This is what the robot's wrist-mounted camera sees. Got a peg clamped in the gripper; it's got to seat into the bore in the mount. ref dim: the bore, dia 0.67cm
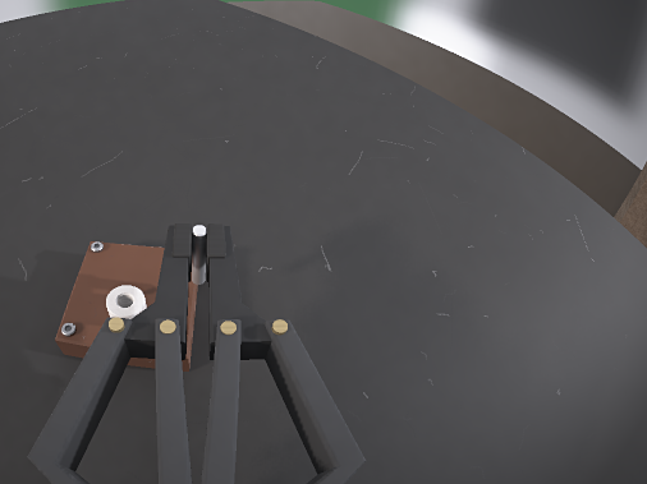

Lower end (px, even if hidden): (198, 280)
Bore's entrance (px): (125, 300)
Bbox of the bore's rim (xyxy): [117, 293, 133, 307]
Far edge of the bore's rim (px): (125, 293)
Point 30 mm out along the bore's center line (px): (113, 253)
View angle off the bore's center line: 35°
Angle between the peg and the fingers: 90°
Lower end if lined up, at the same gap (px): (125, 300)
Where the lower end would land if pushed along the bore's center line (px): (198, 280)
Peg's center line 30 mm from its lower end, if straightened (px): (199, 231)

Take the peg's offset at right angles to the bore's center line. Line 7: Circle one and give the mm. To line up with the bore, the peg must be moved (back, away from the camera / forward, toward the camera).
Forward, toward the camera, 6.5 mm

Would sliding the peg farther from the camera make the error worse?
Yes

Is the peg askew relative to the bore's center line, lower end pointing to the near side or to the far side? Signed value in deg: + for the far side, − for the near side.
0
